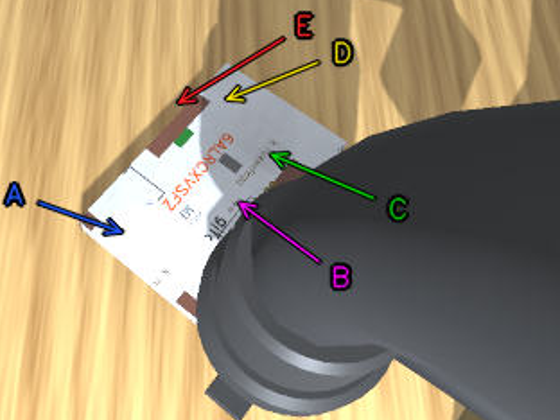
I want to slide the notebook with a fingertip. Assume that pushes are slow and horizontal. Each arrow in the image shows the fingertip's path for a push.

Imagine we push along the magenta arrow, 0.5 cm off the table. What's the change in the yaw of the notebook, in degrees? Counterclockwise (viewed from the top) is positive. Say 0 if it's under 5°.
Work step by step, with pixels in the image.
The push goes from (319, 261) to (240, 203).
In the image, it goes mostly left.
The center of mass is at (215, 184).
The push's line passes through the center of mass.
Pushing left, through the center of mass, slides it with almost no turn.
Answer: 0
